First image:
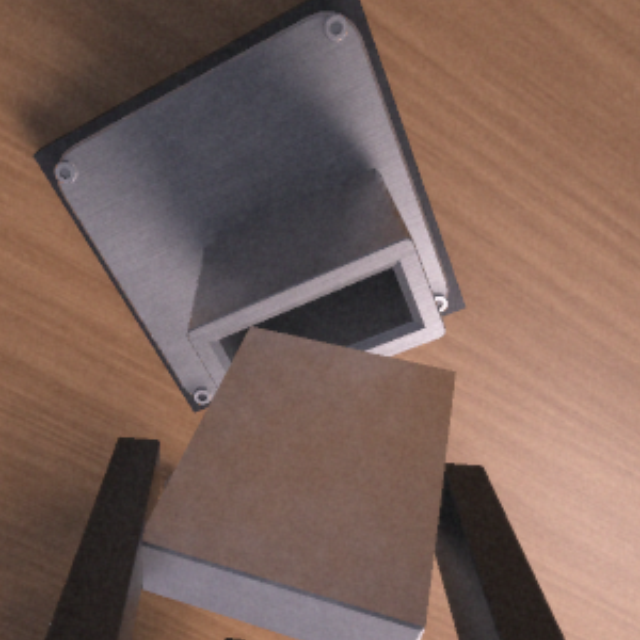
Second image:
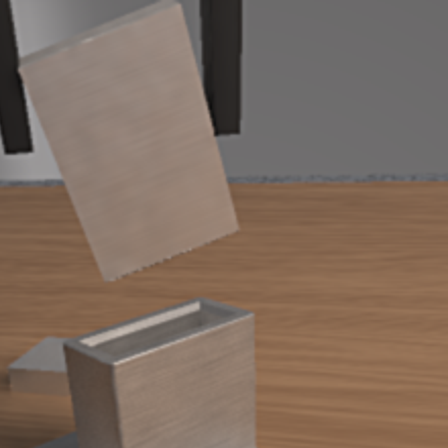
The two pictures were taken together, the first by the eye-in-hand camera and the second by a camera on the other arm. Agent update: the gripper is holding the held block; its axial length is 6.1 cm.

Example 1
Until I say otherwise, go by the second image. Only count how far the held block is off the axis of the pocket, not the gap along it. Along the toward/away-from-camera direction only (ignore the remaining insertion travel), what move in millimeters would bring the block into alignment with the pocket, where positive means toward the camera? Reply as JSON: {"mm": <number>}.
{"mm": 4.4}

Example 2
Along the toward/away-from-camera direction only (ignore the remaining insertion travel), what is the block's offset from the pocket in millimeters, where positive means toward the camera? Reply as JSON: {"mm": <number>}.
{"mm": -4.4}

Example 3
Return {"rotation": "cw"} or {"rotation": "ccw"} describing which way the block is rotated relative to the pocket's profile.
{"rotation": "cw"}

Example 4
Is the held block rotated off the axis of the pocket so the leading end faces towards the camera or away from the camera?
Away

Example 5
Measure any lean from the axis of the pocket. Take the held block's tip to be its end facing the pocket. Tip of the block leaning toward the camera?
No

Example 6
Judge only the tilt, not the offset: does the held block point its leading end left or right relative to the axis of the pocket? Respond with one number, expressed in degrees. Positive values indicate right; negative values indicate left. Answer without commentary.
14

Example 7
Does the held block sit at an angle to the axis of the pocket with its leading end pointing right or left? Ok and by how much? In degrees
14 deg right
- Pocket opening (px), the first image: [314, 334]
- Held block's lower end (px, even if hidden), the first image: [345, 370]
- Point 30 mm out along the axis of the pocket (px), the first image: [323, 402]
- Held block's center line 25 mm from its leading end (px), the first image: [321, 448]
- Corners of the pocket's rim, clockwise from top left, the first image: [217, 343], [393, 270], [415, 324], [244, 390]
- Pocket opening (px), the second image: [160, 326]
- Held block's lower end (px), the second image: [168, 250]
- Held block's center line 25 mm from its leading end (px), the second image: [142, 170]
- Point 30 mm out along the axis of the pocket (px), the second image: [152, 230]
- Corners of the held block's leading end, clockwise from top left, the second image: [102, 267], [228, 218], [237, 232], [106, 282]
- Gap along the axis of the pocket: 22.8 mm
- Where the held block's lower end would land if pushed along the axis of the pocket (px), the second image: [173, 321]
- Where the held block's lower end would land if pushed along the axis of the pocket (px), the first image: [336, 322]

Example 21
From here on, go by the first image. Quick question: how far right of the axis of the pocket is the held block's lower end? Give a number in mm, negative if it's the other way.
5.7

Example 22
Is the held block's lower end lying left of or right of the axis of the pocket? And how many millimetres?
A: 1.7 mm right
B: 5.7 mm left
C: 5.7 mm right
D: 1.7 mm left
C
